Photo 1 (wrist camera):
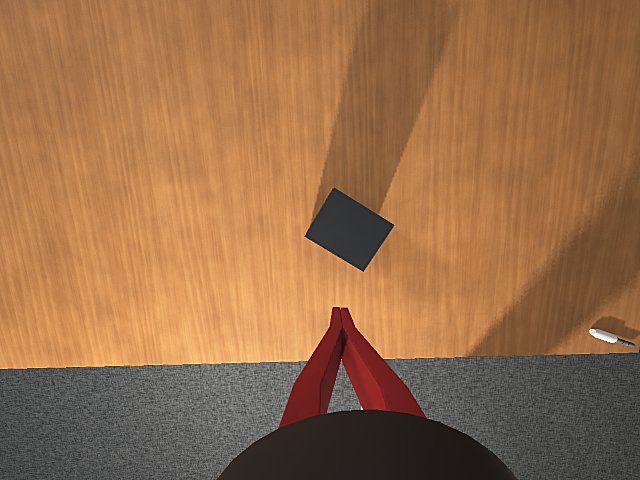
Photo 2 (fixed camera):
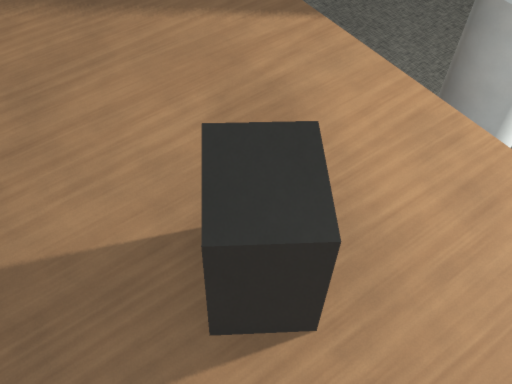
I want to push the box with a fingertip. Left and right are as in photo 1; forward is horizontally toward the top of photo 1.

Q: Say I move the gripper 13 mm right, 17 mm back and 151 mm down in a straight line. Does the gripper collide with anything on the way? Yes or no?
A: No
